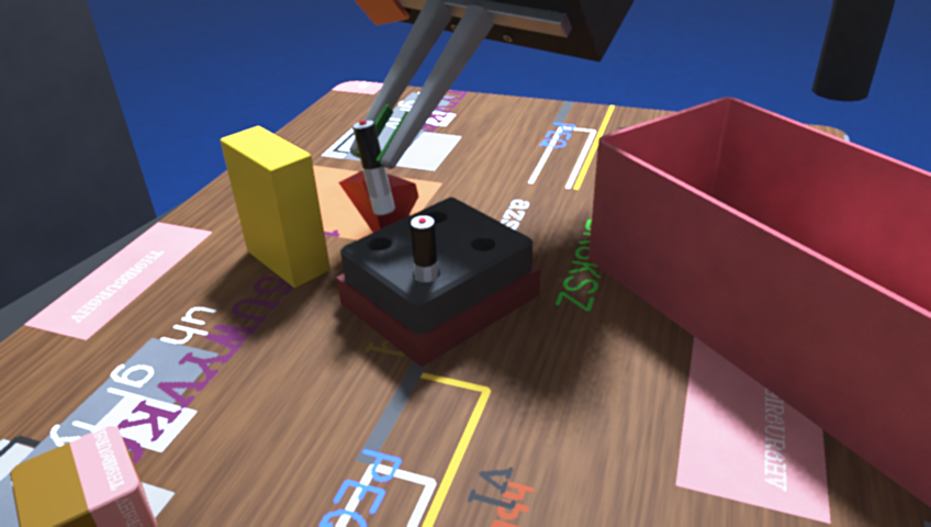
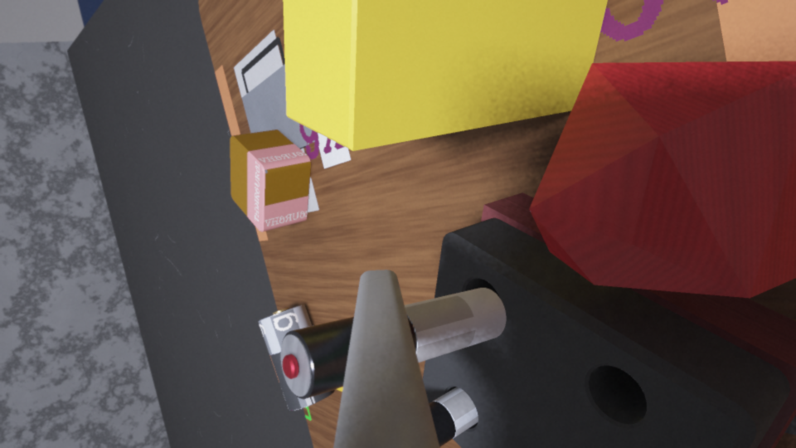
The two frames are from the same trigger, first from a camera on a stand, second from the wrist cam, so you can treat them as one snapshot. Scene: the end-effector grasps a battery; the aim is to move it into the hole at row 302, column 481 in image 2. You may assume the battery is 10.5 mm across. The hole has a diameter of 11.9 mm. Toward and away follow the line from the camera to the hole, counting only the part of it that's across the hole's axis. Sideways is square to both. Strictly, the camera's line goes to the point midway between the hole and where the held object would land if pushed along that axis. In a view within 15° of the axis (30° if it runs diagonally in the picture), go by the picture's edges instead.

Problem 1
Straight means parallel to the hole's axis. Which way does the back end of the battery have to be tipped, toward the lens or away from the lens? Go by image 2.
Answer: Away from the lens

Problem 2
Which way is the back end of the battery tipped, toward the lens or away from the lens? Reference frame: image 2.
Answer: Toward the lens

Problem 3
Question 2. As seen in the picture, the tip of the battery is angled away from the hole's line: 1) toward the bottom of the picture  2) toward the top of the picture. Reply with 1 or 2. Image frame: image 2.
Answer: 1

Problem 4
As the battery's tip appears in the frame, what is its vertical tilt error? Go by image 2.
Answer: Tip tilted down

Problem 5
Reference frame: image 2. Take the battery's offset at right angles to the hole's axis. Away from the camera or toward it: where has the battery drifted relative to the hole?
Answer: Toward it
